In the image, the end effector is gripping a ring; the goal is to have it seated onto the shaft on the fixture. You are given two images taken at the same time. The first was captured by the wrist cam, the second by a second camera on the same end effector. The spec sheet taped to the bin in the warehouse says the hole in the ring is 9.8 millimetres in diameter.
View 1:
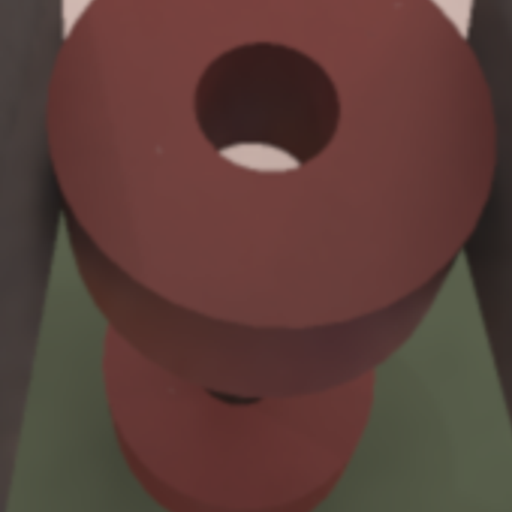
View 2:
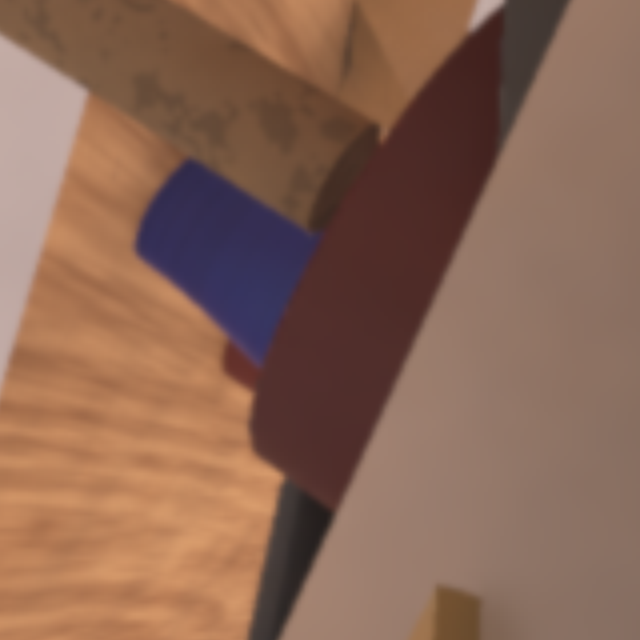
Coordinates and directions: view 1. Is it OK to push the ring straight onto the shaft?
Yes. It's lined up and straight, so push it straight on.
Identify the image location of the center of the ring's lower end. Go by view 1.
(254, 200)
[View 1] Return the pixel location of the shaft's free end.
(252, 217)
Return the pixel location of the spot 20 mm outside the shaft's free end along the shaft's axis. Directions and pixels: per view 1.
(266, 97)
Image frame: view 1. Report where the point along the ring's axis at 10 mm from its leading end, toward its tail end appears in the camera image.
(261, 142)
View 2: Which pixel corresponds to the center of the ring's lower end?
(409, 223)
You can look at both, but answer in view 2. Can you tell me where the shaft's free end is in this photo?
(345, 178)
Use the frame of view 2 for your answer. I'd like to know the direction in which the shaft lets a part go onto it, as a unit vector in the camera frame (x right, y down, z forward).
[-0.83, -0.49, 0.28]
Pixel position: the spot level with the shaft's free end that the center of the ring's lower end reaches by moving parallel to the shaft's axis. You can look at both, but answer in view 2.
(341, 180)
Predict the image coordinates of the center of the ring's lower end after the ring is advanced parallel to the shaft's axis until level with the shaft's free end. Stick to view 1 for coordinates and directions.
(251, 223)
